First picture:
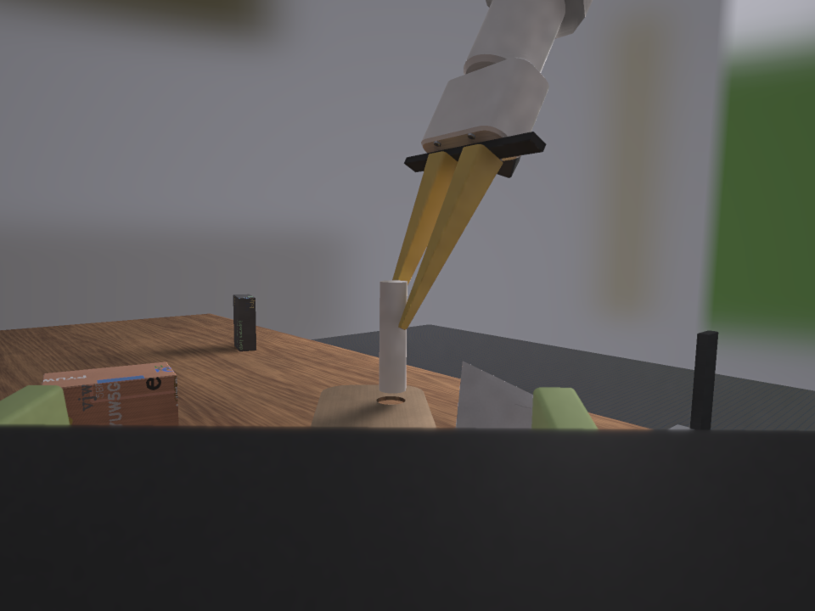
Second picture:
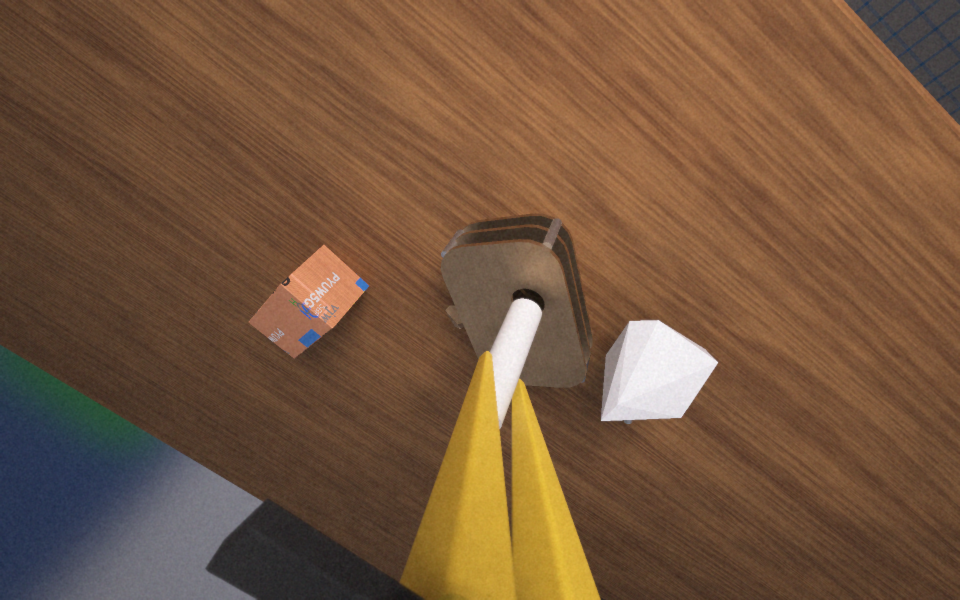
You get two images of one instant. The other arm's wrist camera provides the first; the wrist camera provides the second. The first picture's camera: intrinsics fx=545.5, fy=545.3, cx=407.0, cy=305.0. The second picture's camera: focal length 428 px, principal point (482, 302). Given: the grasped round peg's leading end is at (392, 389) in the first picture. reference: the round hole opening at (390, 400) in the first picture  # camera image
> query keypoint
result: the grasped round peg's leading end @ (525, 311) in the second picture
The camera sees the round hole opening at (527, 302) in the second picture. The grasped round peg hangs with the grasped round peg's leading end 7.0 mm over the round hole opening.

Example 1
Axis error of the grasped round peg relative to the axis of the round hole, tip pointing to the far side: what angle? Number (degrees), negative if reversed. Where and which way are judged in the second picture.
0
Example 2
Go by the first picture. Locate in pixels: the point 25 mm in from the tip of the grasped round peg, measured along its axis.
(392, 350)
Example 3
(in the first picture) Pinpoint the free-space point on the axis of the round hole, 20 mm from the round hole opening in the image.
(391, 369)
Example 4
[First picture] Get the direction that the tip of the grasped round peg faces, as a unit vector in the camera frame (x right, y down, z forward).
[-0.01, 0.99, 0.12]
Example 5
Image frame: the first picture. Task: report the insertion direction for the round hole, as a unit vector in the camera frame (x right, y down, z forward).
[-0.01, 0.99, 0.12]
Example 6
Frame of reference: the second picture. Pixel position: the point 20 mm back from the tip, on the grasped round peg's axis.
(515, 337)
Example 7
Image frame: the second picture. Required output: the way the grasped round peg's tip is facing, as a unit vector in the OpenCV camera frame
[0.34, -0.63, 0.70]
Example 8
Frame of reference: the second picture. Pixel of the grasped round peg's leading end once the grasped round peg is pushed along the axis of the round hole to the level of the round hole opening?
(529, 302)
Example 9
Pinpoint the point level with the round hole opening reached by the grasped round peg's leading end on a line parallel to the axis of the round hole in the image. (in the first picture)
(392, 400)
